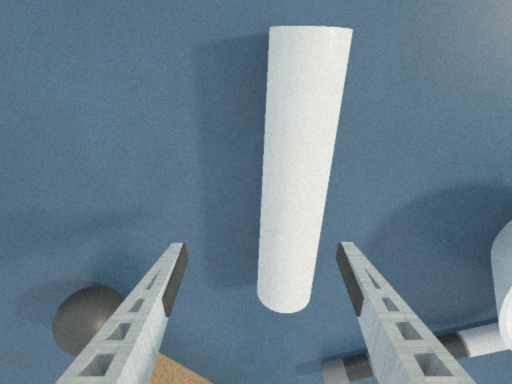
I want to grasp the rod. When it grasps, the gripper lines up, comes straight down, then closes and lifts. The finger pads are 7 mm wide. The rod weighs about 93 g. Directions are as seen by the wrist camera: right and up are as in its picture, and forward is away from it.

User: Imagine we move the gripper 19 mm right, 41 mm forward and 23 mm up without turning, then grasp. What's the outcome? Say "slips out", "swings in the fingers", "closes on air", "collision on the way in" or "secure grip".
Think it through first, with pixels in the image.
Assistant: Open fingertips: (245, 187) and (351, 186)
Their height above the table: 16 mm
Way in: clear.
The fingers overlap it by 15 mm from their tips.
Width at the pads: 31 mm
Once gripped, the pads press on it about 5° from head-on.
Weight: about 93 g
Center of mass: (294, 188), 2 mm horizontally from the middle of where it's gripped
The pads can hold that.
Answer: secure grip

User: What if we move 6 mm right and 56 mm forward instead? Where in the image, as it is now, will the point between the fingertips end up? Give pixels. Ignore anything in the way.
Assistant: (271, 229)
